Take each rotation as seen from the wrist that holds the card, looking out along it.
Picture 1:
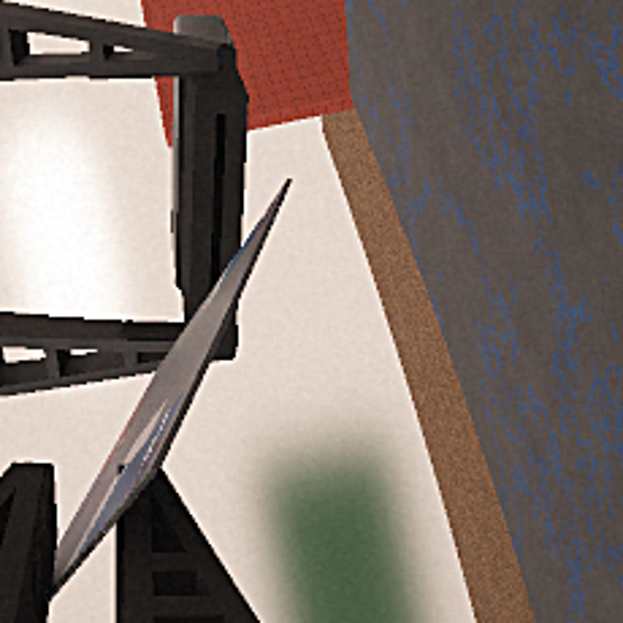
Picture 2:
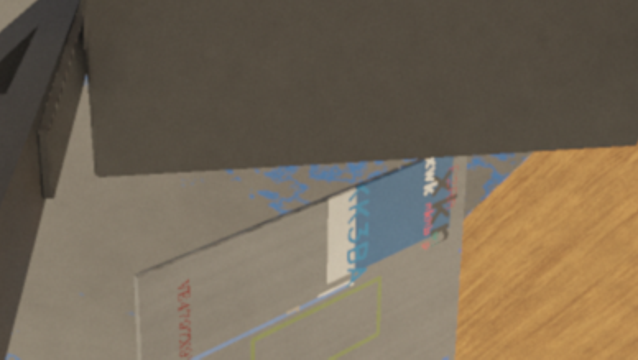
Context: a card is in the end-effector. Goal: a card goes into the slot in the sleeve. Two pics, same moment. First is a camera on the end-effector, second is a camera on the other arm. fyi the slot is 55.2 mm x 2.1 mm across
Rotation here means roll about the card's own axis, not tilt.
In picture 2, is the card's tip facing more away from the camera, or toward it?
Toward
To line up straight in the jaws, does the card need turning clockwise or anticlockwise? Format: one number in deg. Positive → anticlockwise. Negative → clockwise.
28
